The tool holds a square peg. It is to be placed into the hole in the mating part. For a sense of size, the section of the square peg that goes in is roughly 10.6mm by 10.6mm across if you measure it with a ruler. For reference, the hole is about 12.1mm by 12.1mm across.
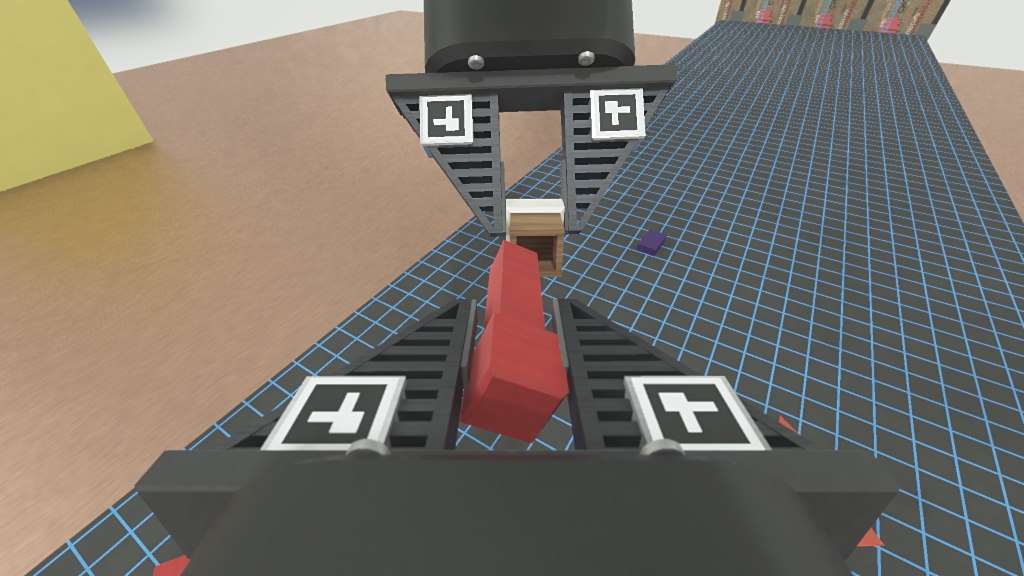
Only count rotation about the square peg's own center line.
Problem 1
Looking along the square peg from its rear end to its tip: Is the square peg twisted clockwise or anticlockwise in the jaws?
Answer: Clockwise

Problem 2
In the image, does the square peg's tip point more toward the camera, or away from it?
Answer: Away
